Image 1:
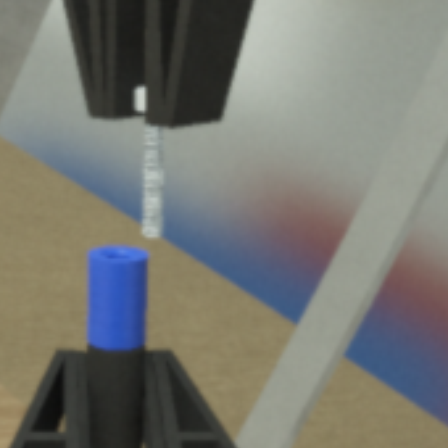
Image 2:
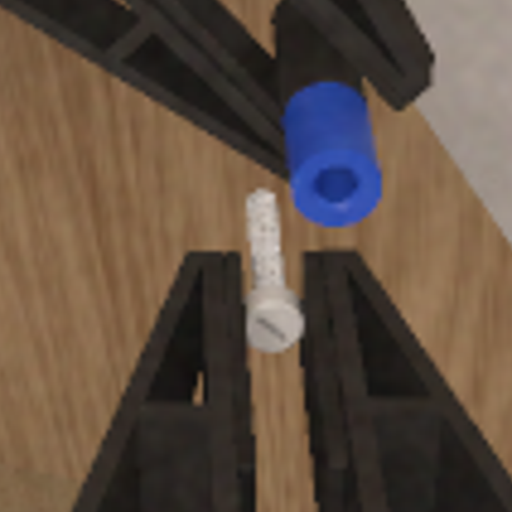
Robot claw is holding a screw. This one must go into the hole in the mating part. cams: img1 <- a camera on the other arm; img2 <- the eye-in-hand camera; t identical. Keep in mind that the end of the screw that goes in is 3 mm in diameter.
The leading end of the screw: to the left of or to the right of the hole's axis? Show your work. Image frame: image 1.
Tip at x=152, y=234, hole at x=118, y=253
Gap along the axis ≈ 4.8 mm
Pushed straight in, it lands at x=151, y=265
Its miss has a component of 33.4 px to the right
Scale that way ≈ 6.53 px/mm
Offset = 33.4 / 6.53 = 5.1 mm
Answer: right
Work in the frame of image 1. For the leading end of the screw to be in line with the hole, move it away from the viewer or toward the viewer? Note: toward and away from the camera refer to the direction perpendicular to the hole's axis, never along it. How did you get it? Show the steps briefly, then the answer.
Image 1: tip at x=152, y=234, hole at x=118, y=253
Image 2: tip at x=261, y=202, hole at x=336, y=188
Let g be the gap along the axis, d the offset away from image 1's camera, and s the offset to the right in image 1
s ≈ 5.1 mm
In image 1 it looks 3.0 mm out along the axis: 0.97 g + 0.26 d = 3.0
In image 2 it looks 0.2 mm out along the axis: 0.53 g + 0.72 d + 0.44 s = 0.2
Solving: g = 4.8 mm, d = -6.4 mm
Answer: away
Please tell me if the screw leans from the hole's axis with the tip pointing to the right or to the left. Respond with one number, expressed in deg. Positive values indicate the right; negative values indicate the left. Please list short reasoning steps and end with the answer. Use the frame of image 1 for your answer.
Tip at x=152, y=234
10 mm back along its center line: x=153, y=168
If it were straight, that would be at x=153, y=168
The difference has a component of 0.0 px to the left
At about 6.81 px/mm, that's 0.0 / 6.81 = 0.0 mm
Its back end leans asin(0.0 / 10) = 0° that way
Answer: 0
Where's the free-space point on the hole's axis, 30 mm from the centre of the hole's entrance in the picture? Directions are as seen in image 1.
x=120, y=61
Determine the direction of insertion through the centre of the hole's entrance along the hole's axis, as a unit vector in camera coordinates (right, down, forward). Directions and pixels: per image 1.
[0.00, 0.94, 0.34]
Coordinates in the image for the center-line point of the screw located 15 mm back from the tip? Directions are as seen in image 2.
x=269, y=287
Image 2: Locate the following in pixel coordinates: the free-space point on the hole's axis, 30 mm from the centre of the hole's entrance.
x=363, y=363
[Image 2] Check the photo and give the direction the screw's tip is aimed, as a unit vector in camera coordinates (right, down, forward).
[-0.04, -0.53, 0.85]
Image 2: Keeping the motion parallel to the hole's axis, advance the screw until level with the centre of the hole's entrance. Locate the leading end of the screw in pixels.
x=259, y=177
